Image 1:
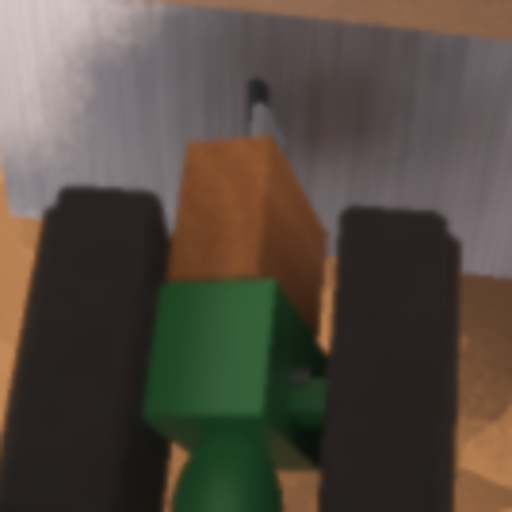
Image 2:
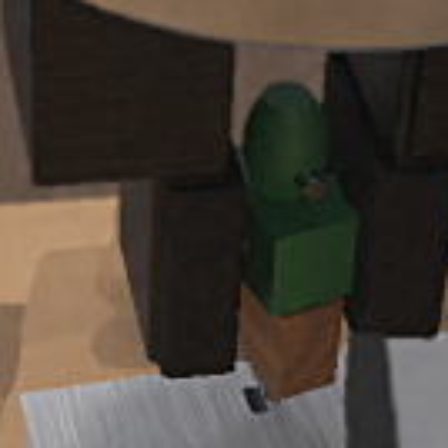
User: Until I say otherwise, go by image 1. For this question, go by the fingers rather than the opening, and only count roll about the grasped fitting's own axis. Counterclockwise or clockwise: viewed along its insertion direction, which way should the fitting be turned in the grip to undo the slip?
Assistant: It should be turned clockwise in the grip.
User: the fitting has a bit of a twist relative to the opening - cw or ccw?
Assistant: ccw
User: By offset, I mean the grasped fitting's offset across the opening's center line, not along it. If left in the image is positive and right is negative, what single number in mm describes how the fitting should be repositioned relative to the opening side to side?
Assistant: +1 mm
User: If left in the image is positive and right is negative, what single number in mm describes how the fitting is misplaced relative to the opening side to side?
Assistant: -1 mm
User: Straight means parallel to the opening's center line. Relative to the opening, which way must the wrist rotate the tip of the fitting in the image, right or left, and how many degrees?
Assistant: Right, 7 degrees
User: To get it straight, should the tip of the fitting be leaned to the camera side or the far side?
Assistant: Lean it 18° to the far side.
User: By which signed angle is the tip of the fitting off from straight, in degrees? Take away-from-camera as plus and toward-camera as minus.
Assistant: -18°
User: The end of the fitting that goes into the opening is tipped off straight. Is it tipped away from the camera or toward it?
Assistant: toward
